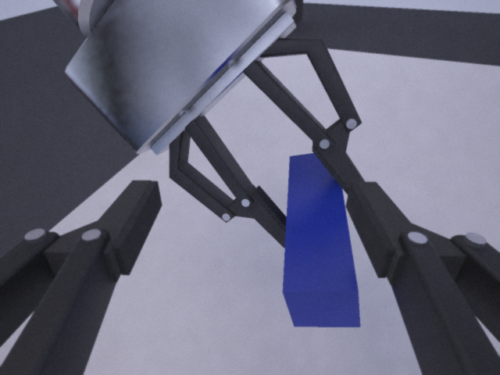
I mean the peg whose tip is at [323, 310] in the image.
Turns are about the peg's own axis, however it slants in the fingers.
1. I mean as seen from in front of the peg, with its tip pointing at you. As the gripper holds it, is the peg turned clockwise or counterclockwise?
clockwise
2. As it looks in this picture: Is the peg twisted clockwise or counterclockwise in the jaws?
clockwise
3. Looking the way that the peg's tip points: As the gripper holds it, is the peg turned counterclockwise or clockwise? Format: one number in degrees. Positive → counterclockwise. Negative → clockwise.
28.7
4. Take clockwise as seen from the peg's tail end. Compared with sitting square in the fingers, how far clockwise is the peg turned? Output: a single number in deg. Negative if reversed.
-28.7
